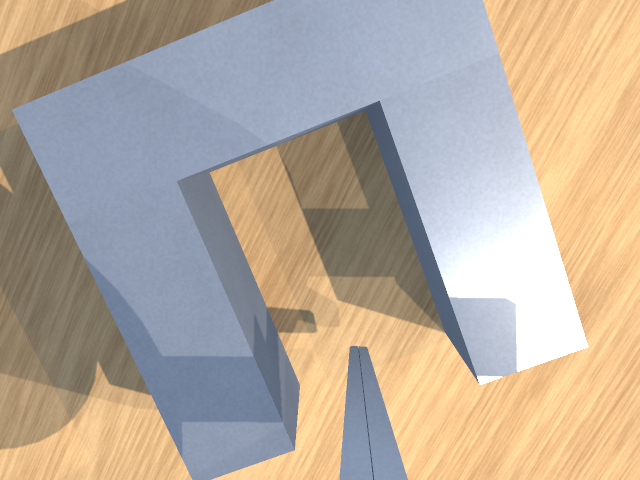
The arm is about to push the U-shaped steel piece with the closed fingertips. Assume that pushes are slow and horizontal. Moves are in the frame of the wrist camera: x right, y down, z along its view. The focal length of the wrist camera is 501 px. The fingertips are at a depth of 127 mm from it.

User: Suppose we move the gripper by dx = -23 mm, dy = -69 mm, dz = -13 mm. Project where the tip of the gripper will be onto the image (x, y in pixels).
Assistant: (262, 65)

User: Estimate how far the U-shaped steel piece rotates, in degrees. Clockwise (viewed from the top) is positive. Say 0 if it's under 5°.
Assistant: 0

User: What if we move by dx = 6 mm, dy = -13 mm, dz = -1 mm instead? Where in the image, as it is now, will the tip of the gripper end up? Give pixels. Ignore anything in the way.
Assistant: (381, 302)

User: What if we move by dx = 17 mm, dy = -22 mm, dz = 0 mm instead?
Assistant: (425, 266)

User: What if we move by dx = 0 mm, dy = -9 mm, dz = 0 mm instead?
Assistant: (357, 317)
